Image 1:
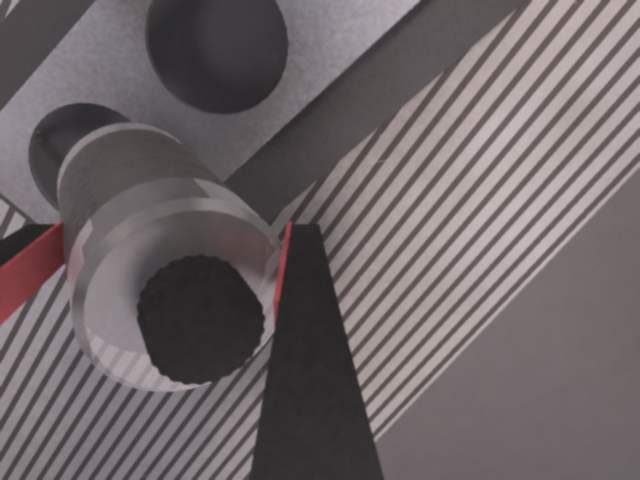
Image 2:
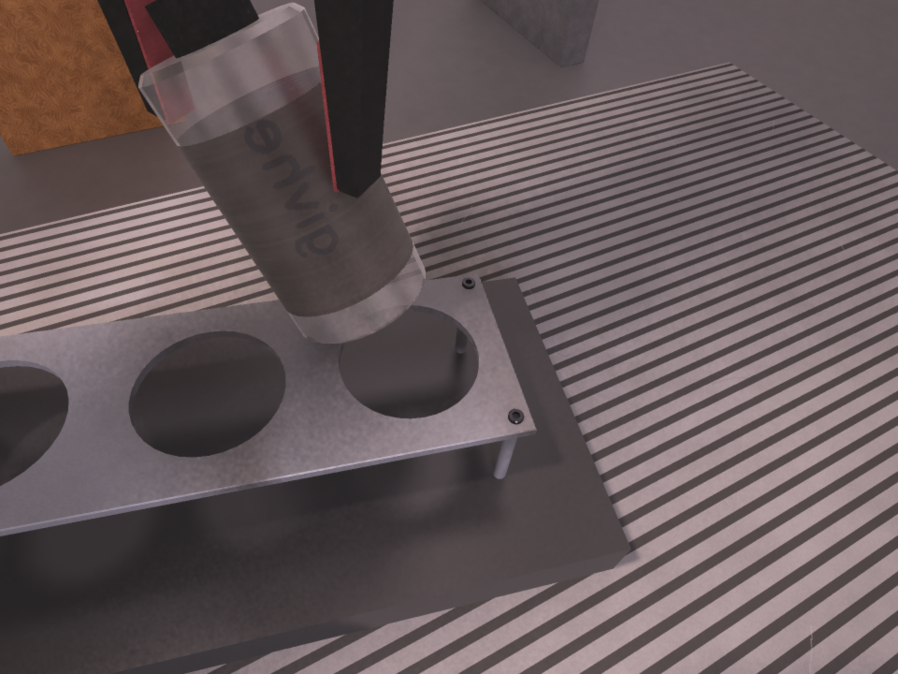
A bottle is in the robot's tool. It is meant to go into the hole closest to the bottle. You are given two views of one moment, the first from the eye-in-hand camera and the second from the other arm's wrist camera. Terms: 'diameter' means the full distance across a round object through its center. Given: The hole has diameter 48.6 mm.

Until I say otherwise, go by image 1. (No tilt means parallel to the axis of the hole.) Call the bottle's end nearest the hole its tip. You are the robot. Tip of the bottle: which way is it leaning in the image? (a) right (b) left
b
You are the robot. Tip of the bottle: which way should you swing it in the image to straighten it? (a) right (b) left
a
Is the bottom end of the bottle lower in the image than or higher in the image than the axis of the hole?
Lower
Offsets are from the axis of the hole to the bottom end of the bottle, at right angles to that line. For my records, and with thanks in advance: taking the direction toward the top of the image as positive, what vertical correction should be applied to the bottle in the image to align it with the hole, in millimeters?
+2.3 mm
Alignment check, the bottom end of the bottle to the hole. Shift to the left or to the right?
Left
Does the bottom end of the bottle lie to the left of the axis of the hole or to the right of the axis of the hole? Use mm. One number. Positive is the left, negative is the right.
-19.2
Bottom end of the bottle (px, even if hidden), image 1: (132, 188)
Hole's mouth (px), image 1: (94, 168)
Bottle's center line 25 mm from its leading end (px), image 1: (144, 211)
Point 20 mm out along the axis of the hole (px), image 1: (70, 185)
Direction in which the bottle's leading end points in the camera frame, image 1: [-0.46, -0.36, 0.81]
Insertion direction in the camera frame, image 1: [0.00, -0.40, 0.92]
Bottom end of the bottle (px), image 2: (364, 301)
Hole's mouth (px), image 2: (409, 357)
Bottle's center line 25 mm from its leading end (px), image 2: (329, 238)
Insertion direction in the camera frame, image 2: [-0.06, 0.62, 0.78]
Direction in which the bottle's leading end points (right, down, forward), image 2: [0.35, 0.74, 0.57]
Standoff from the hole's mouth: 16.0 mm
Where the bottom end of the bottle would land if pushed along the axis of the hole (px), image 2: (366, 331)
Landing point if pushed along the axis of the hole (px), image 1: (146, 174)
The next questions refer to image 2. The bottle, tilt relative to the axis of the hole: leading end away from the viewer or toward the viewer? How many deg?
16° toward
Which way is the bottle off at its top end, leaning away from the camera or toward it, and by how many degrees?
Away from the camera, 16°
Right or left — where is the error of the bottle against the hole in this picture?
Left
